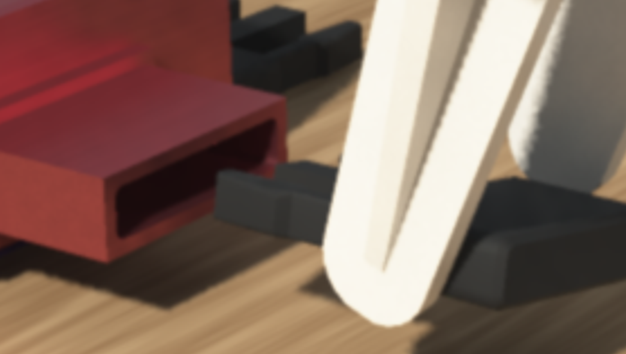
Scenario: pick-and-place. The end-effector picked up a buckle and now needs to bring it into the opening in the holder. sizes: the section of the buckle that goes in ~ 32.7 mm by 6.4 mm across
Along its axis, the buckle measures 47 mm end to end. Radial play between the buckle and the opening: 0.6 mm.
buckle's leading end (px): (285, 184)
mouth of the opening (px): (199, 177)
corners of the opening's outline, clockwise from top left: (114, 188), (277, 115), (278, 166), (116, 242)
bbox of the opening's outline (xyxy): [114, 115, 278, 242]
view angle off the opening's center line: 53°
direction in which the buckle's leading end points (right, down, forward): [-0.83, -0.19, 0.52]
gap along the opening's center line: 11.5 mm
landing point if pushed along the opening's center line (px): (218, 167)
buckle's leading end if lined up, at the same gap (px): (266, 194)
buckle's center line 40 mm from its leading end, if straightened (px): (535, 247)
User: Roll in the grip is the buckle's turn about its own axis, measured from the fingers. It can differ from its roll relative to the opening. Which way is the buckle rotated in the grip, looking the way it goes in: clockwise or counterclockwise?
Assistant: clockwise
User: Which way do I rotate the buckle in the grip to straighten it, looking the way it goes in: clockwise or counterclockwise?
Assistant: counterclockwise
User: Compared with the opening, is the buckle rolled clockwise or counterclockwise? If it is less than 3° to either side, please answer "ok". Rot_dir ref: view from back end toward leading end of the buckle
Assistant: clockwise
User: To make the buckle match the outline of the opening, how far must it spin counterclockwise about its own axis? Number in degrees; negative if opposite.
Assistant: 12
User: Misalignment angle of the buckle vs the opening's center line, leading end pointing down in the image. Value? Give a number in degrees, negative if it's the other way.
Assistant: 0
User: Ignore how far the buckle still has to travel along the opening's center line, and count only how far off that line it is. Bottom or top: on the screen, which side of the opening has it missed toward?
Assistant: top
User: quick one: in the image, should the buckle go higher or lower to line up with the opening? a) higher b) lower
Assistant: b
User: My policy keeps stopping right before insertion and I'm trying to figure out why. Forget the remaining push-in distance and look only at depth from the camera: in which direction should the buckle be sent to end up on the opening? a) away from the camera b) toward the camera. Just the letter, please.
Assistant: b
